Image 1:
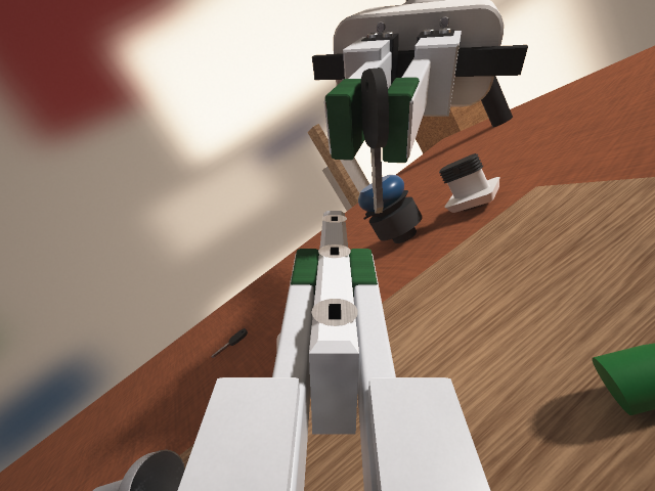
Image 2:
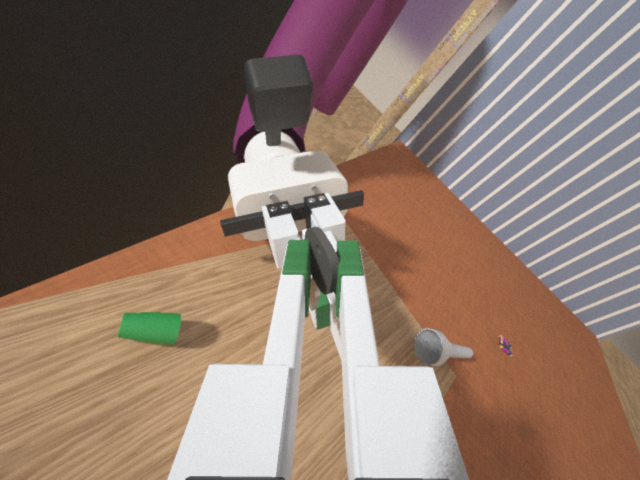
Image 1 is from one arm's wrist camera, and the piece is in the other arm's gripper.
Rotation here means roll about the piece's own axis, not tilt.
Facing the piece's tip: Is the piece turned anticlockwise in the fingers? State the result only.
no
